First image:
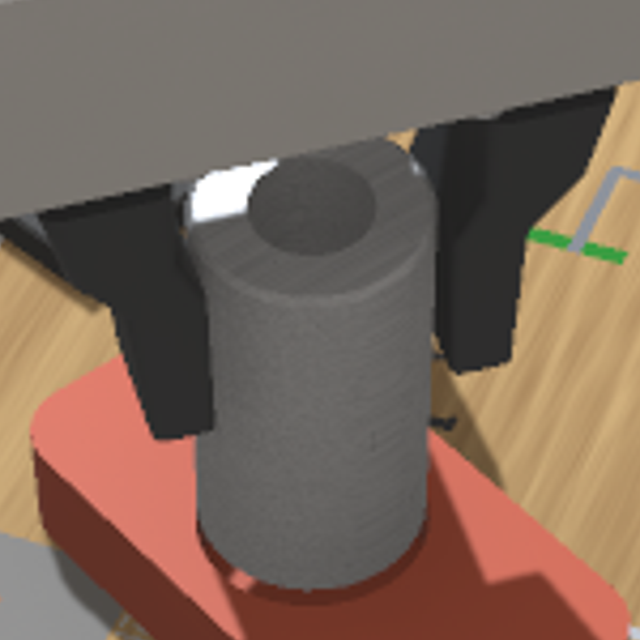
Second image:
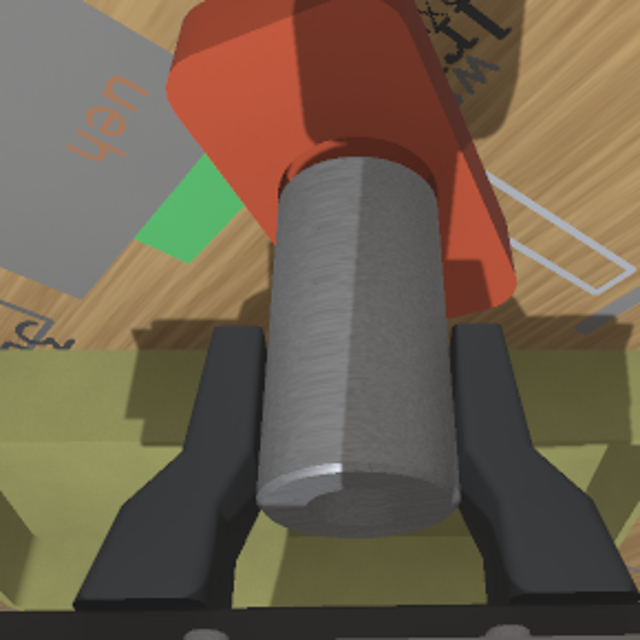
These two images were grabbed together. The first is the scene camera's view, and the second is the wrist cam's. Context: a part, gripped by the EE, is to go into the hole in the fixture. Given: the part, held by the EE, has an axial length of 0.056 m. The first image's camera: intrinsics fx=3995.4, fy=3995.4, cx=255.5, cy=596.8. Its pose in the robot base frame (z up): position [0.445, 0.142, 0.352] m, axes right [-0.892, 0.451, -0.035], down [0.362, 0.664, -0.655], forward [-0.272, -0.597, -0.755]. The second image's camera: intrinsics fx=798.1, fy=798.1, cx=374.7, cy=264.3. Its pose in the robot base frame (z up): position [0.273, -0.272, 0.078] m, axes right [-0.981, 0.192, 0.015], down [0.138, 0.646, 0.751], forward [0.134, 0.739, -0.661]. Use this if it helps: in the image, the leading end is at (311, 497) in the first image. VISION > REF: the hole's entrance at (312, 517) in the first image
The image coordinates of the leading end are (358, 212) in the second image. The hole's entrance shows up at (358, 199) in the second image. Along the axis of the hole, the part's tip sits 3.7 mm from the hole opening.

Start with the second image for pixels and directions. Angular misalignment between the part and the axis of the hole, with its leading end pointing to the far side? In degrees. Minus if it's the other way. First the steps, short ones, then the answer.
If it were straight, the part would be seen about 45° from end-on
It's seen about 50° from end-on
Its rear end leans 50 - 45 = 5° to the far side, so its leading end points to the near side
Answer: -5

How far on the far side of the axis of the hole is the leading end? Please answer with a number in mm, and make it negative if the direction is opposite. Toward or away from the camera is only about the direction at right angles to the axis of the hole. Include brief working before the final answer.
The second image: leading end at (358, 212), hole at (358, 199)
The first image: leading end at (311, 497), hole at (312, 517)
Let g be the gap along the axis, d the offset away from the second image's camera, and s the offset to the right in the second image
s ≈ 0.0 mm
In the second image it looks 2.4 mm out along the axis: 0.69 g + 0.72 d = 2.4
In the first image it looks 2.6 mm out along the axis: 0.67 g - 0.72 d + 0.18 s = 2.6
Solving: g = 3.7 mm, d = -0.2 mm
Answer: -0.2

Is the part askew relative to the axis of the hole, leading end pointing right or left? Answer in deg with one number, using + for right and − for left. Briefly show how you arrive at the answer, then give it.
Leading end at (358, 212)
50 mm back along its center line: (358, 469)
If it were straight, that would be at (358, 456)
The difference has a component of 0.4 px right
At about 6.81 px/mm, that's 0.4 / 6.81 = 0.1 mm
Its rear end leans asin(0.1 / 50) = 0° that way
Answer: 0
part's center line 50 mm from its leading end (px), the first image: (311, 239)
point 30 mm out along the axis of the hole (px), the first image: (306, 354)
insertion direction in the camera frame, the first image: [0.03, 0.65, 0.76]
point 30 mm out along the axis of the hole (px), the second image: (358, 326)
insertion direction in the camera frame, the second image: [-0.01, -0.75, 0.66]
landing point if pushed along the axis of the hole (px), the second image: (358, 198)
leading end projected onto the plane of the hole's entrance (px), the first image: (311, 516)

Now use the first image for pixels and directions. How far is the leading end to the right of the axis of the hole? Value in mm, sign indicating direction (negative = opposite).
-0.1

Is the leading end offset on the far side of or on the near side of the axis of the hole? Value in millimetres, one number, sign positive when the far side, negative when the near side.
0.2
